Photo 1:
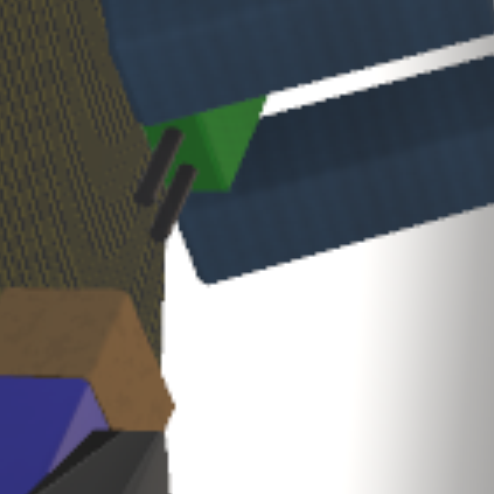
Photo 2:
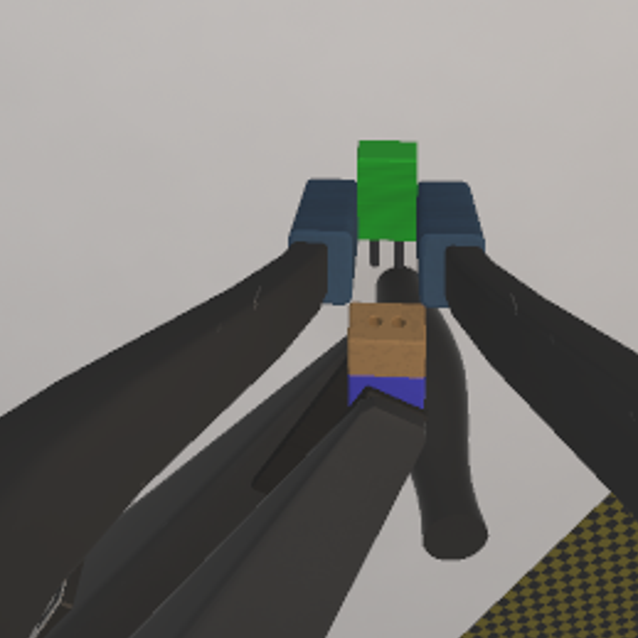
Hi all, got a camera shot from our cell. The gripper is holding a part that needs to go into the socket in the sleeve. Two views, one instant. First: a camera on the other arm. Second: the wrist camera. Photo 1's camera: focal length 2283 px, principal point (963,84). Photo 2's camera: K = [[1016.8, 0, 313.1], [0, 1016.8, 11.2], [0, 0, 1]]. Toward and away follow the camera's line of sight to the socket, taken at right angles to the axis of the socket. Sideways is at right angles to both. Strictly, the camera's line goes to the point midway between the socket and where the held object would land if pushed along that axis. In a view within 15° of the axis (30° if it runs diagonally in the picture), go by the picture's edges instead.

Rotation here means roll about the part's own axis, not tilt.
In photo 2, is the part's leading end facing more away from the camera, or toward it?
Away
